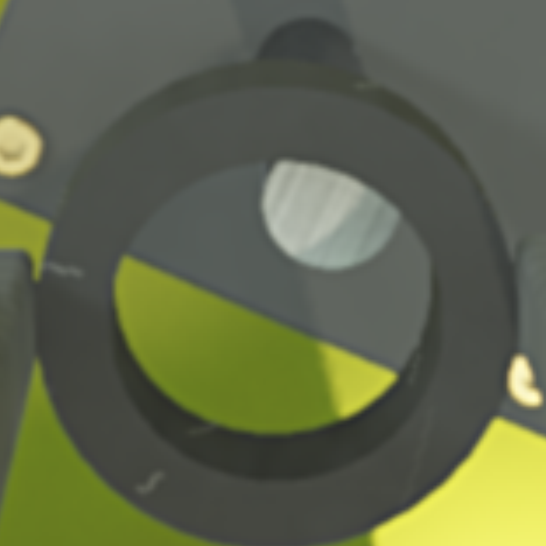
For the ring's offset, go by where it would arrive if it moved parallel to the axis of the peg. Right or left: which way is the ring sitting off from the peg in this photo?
left
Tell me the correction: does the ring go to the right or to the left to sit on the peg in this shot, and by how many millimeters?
To the right, 4.6 millimeters
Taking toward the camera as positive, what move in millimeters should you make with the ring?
3.1 mm
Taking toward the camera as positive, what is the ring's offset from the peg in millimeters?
-3.1 mm
